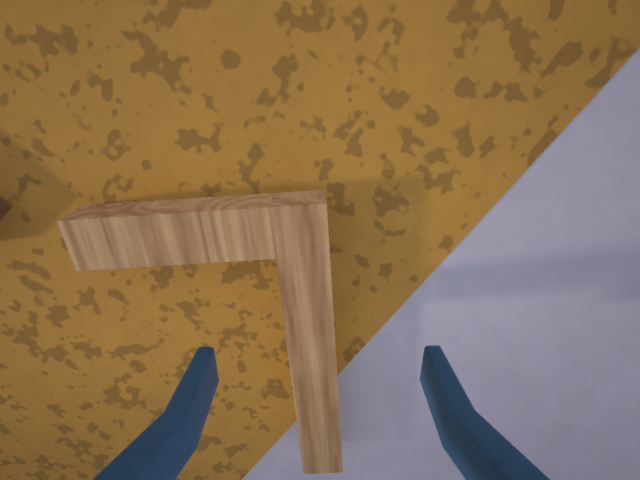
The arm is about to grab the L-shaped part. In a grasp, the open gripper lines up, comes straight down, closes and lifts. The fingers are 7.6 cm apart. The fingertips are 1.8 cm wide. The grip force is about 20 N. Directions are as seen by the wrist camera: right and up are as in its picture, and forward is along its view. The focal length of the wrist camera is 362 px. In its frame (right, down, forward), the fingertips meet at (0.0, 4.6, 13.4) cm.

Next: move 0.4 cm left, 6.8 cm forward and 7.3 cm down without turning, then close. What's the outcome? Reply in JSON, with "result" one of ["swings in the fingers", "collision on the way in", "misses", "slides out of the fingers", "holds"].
{"result": "holds"}
